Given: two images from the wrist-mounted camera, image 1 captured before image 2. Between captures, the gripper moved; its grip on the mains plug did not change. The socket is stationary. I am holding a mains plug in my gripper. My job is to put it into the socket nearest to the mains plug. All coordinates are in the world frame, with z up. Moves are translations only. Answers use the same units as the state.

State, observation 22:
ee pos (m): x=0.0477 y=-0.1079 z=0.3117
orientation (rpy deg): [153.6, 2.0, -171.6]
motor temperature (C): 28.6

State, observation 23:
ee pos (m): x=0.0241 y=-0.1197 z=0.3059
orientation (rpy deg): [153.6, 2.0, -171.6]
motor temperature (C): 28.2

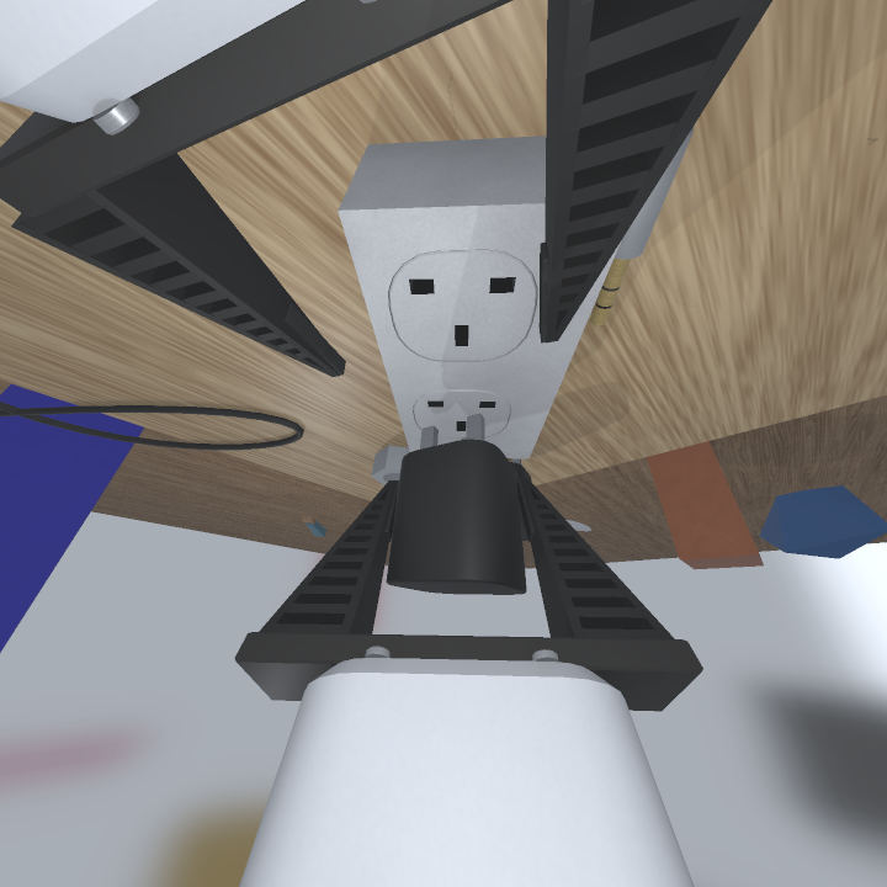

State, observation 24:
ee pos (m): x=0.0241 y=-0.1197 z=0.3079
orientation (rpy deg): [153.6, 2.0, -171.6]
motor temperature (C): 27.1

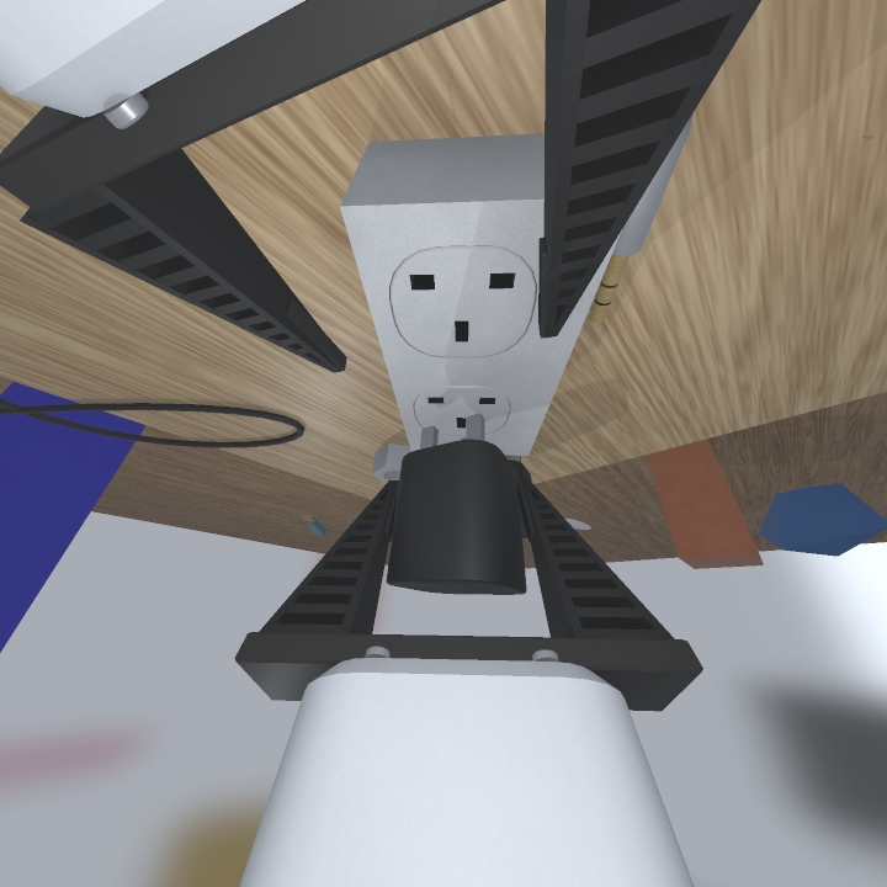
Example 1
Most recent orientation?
[153.6, 2.0, -171.6]

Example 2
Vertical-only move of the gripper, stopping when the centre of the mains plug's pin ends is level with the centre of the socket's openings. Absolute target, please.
x=0.0241 y=-0.1197 z=0.3005

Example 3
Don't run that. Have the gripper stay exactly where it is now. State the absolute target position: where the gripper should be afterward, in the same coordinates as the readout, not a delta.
x=0.0241 y=-0.1197 z=0.3079
